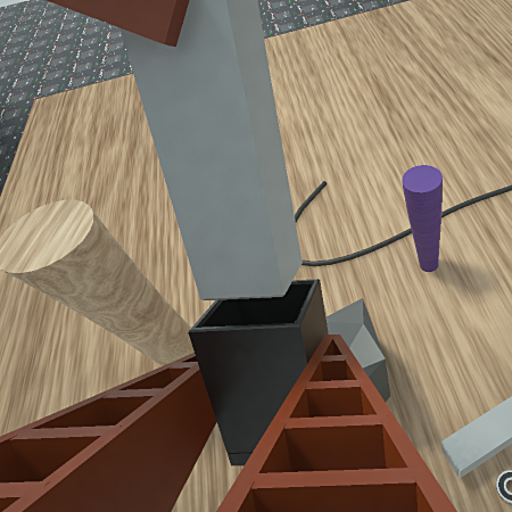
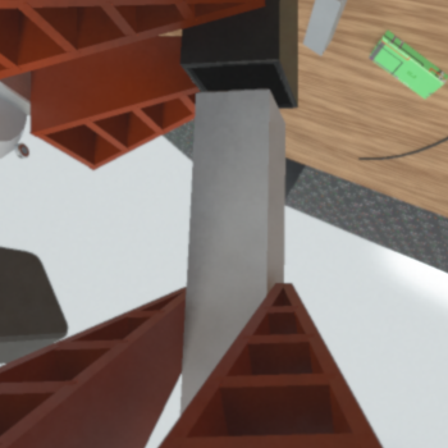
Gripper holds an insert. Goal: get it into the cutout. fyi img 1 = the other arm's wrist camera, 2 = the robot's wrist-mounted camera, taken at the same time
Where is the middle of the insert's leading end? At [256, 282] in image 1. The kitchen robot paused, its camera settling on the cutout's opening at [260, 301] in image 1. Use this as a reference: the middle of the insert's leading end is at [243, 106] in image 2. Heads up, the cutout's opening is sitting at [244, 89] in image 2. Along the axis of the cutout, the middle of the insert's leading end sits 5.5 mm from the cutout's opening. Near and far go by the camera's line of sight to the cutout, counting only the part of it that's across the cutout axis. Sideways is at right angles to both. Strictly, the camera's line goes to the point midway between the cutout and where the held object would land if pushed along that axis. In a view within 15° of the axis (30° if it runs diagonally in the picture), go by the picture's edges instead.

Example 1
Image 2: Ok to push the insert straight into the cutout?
Yes. It's lined up and straight, so slide it straight in.
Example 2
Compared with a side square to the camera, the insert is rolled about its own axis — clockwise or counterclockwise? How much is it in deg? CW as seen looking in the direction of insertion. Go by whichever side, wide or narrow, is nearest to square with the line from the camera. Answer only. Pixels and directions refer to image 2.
counterclockwise, 17°
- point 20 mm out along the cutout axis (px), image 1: [243, 227]
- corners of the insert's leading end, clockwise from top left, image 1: [233, 270], [299, 266], [282, 296], [206, 300]
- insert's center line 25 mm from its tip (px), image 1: [233, 182]
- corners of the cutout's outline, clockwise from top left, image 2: [189, 69], [273, 65], [290, 106], [219, 109]
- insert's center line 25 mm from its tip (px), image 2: [241, 190]
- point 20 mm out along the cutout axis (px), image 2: [242, 154]
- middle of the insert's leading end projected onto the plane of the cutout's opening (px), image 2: [244, 89]
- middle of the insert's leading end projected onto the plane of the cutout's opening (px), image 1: [260, 301]
